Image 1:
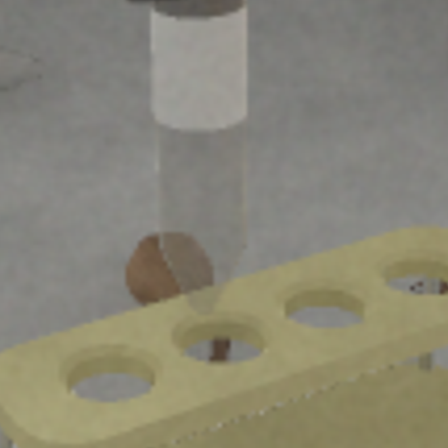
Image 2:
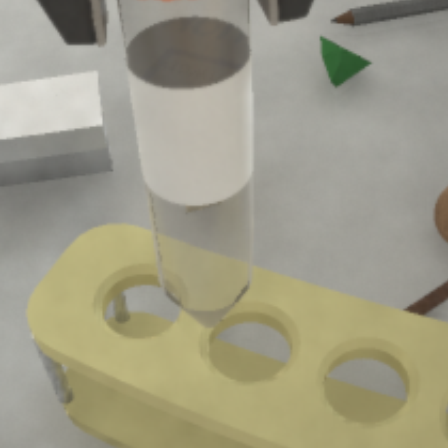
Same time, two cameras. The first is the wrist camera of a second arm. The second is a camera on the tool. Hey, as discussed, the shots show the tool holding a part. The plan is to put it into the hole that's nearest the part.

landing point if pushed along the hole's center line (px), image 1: (204, 354)
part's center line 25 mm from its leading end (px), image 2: (204, 253)
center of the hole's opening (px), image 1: (222, 335)
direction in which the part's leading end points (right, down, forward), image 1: [0.05, 0.90, 0.43]
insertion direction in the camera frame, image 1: [0.05, 0.90, 0.42]
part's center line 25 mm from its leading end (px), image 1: (201, 216)
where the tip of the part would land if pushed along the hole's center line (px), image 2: (211, 346)

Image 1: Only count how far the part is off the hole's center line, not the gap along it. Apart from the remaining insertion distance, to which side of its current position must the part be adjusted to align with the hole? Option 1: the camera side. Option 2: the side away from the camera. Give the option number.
2
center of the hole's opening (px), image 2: (249, 341)

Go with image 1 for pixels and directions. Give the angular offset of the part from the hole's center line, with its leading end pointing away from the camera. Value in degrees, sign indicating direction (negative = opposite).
0
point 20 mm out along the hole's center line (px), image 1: (221, 264)
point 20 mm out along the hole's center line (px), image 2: (250, 296)
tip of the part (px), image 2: (209, 319)
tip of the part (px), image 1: (203, 309)

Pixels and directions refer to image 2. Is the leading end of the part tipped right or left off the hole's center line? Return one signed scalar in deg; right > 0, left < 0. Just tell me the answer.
0

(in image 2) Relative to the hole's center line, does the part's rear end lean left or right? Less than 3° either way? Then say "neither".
neither
